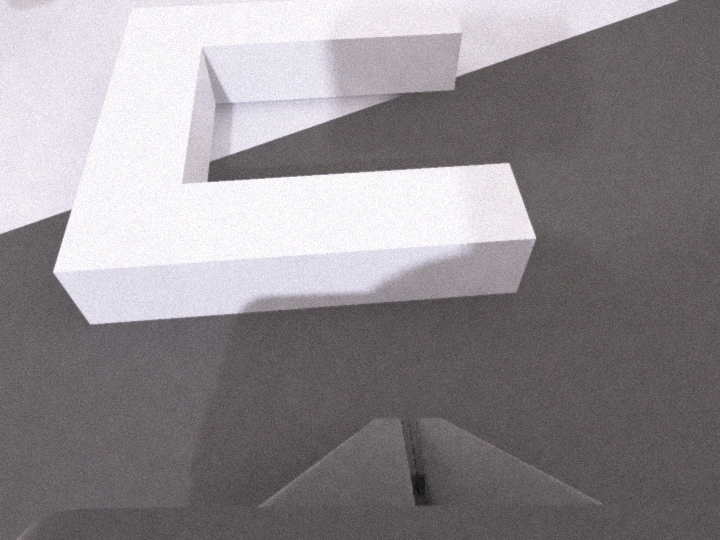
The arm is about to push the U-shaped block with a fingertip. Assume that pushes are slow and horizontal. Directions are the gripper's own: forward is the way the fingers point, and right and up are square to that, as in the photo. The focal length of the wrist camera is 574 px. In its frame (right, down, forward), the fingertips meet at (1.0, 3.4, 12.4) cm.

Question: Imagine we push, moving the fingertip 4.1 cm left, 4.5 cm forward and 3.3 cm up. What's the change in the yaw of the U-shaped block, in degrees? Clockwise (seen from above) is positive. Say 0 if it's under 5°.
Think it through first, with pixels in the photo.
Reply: The push goes from (408, 426) to (247, 231).
In the photo, it goes mostly up.
The center of mass is at (267, 133). Projected to the push's height, it's at (270, 149).
The push's line passes left of the center of mass.
Pushing up, left of the center of mass, turns it clockwise.
Answer: 9

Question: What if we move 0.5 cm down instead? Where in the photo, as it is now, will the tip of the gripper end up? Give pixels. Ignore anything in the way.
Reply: (407, 446)
